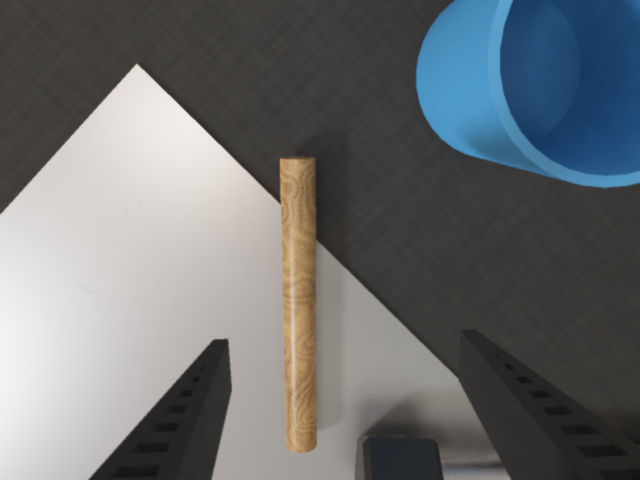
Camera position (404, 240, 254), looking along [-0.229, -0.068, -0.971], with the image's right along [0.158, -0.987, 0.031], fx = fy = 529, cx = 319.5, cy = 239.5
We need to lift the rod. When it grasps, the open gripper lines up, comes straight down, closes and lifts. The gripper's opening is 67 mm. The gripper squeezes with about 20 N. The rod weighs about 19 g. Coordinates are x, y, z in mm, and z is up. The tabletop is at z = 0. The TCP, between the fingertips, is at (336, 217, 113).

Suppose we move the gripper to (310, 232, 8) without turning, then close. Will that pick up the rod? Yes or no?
Yes
